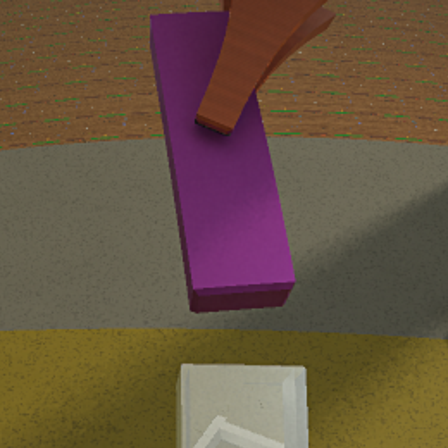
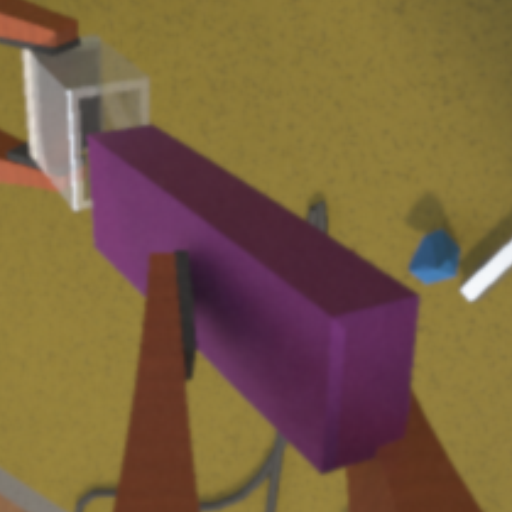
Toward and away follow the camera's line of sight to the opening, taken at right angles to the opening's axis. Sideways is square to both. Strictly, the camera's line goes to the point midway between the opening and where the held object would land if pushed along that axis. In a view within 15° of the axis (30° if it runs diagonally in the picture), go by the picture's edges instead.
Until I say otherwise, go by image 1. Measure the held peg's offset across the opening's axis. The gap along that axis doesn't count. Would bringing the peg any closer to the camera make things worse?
Yes

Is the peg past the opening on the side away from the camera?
No

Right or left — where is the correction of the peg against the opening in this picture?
Left

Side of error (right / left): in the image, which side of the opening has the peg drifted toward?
Right

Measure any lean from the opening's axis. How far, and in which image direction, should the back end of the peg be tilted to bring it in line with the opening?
6° to the right

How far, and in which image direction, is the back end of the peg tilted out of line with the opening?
6° to the left
